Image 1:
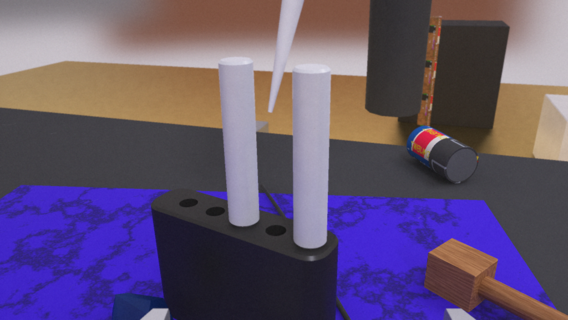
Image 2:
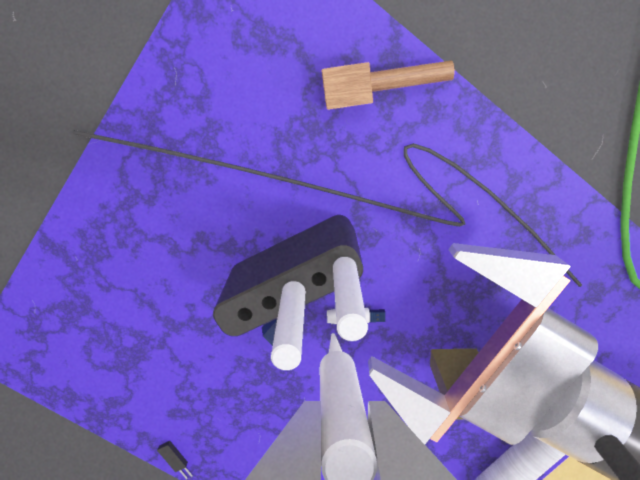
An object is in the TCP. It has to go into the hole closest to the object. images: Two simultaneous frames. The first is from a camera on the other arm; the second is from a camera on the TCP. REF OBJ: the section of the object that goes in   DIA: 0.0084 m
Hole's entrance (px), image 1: x=275, y=230
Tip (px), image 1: x=270, y=111
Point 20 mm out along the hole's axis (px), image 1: x=274, y=188
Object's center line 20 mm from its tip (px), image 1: x=281, y=56
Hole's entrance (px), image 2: x=319, y=279
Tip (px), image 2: x=333, y=334
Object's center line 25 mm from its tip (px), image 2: x=335, y=350
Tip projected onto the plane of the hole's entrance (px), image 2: x=330, y=287
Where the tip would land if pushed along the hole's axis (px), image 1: x=273, y=241

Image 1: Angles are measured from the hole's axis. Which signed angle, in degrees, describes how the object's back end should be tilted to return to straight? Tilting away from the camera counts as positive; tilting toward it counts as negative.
-7°

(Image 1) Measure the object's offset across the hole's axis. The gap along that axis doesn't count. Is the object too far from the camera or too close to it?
Too close to the camera, by 8 mm.

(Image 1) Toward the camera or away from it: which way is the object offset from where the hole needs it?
Toward

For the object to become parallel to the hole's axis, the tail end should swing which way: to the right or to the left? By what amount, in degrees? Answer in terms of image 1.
13° left

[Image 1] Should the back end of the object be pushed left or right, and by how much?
Left, 13°

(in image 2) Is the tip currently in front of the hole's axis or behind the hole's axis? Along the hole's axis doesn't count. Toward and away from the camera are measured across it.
Behind
